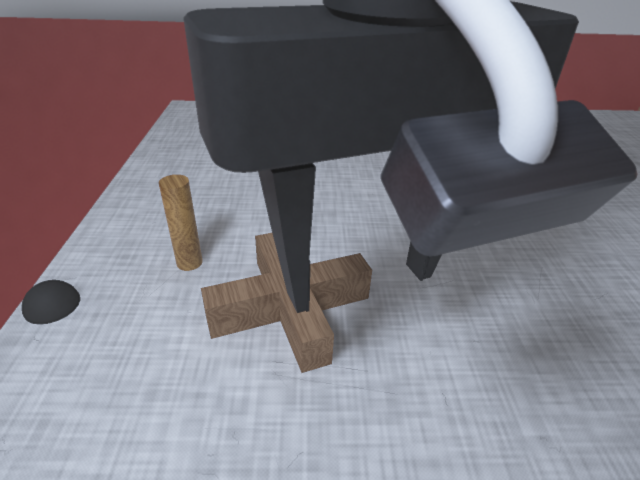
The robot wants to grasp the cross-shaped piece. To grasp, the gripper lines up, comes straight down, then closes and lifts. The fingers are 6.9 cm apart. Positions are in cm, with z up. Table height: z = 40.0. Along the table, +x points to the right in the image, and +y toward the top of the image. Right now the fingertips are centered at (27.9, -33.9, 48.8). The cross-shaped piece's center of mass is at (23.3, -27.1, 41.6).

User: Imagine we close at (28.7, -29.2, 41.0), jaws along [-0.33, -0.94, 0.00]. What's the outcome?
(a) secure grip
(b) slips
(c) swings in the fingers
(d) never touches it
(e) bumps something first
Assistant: e
